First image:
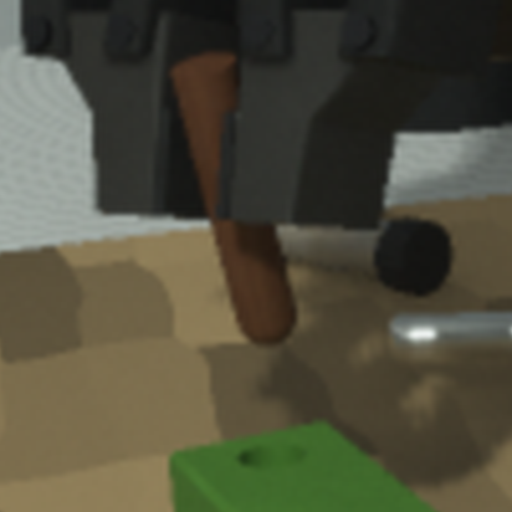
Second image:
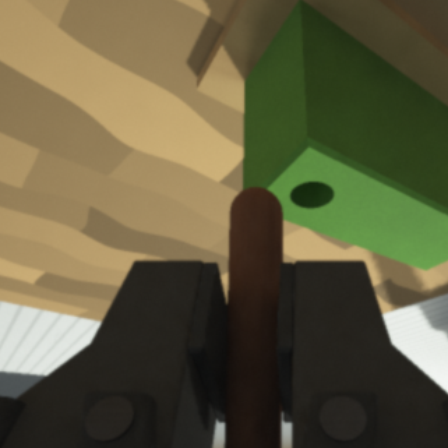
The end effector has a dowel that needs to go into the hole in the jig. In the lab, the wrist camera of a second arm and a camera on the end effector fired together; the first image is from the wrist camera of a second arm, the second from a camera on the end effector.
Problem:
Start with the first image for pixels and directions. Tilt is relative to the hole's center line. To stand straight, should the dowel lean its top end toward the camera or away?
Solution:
away

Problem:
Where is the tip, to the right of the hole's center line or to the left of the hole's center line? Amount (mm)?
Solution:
1.3 mm right

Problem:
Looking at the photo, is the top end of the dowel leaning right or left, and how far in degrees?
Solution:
Left, 9.1°

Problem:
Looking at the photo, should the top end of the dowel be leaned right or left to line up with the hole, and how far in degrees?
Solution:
Right, 9.1°

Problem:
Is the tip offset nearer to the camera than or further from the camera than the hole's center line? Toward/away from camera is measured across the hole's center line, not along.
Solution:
Further

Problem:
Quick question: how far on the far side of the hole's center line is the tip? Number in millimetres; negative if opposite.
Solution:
18.6
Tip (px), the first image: [273, 341]
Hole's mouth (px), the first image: [272, 455]
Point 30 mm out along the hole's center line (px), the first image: [255, 238]
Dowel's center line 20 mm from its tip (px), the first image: [240, 214]
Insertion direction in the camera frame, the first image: [0.03, 0.93, 0.36]
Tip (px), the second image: [256, 189]
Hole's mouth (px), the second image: [312, 195]
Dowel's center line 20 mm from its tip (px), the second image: [255, 311]
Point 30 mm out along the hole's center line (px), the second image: [319, 334]
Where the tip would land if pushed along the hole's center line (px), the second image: [257, 140]
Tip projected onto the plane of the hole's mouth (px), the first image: [278, 409]
